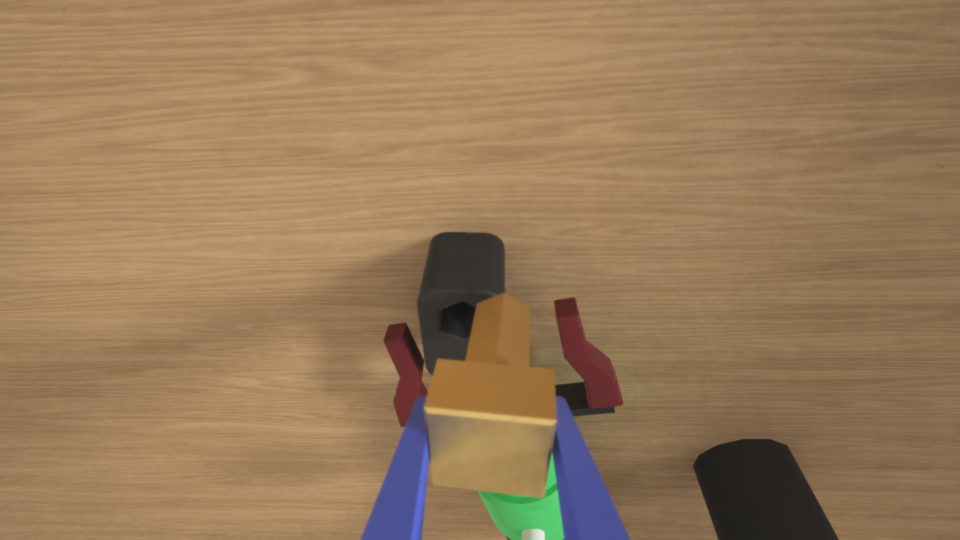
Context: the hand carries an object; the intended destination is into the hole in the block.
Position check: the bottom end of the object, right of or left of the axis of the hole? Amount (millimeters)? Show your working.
Tip at (502, 315), hole at (462, 322)
Gap along the axis ≈ 8.7 mm
Pushed straight in, it lands at (502, 300)
Its miss has a component of 38.9 px right
Scale that way ≈ 2.29 px/mm
Offset = 38.9 / 2.29 = 17.0 mm
So: 17.0 mm right
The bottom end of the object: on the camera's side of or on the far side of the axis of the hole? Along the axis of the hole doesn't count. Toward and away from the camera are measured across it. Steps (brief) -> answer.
Tip at (502, 315), hole at (462, 322)
Gap along the axis ≈ 8.7 mm
Pushed straight in, it lands at (502, 300)
Its miss has a component of 23.0 px towards the camera
Scale that way ≈ 1.6 px/mm
Offset = 23.0 / 1.6 = 14.4 mm
So: Camera's side
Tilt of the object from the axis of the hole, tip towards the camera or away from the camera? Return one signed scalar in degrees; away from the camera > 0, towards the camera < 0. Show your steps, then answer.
Tip at (502, 315)
50 mm back along its center line: (492, 415)
If it were straight, that would be at (503, 430)
The difference has a component of 12.5 px towards the camera
At about 1.69 px/mm, that's 12.5 / 1.69 = 7.4 mm
Its back end leans asin(7.4 / 50) = 9° that way, so its tip points away from the camera
So: 9
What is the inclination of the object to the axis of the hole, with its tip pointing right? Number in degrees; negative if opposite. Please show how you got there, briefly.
Tip at (502, 315)
50 mm back along its center line: (492, 415)
If it were straight, that would be at (503, 430)
The difference has a component of 12.7 px left
At about 3.21 px/mm, that's 12.7 / 3.21 = 4.0 mm
Its back end leans asin(4.0 / 50) = 5° that way, so its tip points right
So: 5
